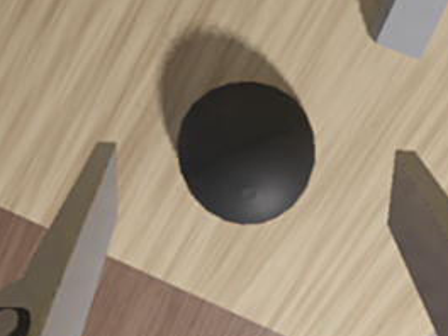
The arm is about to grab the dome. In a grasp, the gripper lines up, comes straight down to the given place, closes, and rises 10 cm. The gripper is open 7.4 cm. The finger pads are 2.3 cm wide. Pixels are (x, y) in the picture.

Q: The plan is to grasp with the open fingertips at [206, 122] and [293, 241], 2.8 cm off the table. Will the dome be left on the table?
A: Yes
